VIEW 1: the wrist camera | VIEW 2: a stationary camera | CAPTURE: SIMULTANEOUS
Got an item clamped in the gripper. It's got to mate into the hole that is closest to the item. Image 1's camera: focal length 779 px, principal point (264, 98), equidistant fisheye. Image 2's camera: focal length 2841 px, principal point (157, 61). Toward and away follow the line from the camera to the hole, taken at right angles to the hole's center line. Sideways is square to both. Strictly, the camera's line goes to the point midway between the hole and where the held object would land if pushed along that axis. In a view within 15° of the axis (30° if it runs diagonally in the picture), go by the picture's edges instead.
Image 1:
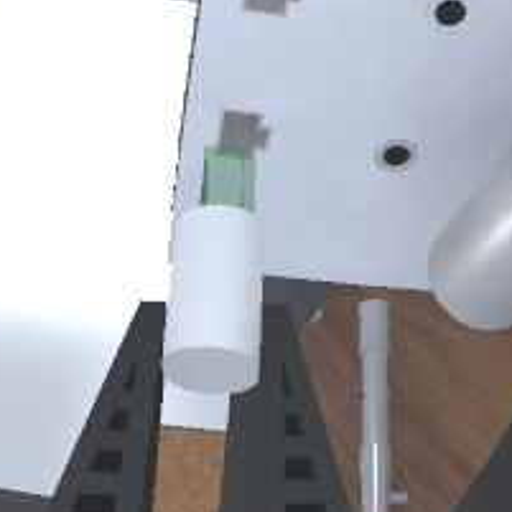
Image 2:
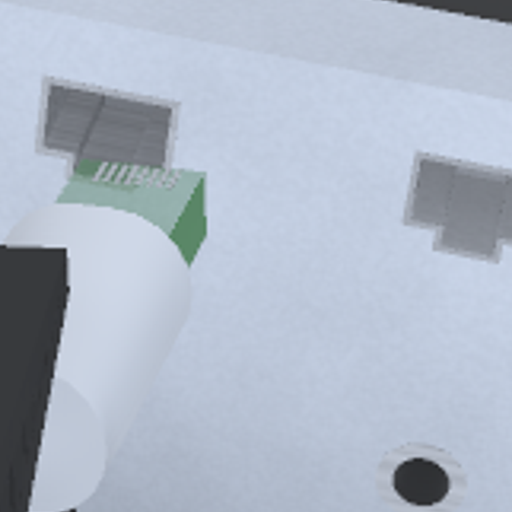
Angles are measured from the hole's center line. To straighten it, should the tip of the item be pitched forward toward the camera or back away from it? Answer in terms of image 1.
The tip should be pitched back away from the camera.

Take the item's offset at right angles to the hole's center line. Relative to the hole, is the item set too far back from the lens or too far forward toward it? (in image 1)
Too far forward toward the lens, 7.0 mm.

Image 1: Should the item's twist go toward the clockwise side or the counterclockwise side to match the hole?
clockwise

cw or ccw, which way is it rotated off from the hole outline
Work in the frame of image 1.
ccw

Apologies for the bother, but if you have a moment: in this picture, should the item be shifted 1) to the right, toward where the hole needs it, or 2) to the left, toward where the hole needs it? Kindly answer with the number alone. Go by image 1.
1

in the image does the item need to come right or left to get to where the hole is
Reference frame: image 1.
right

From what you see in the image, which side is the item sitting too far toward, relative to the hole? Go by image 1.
The left
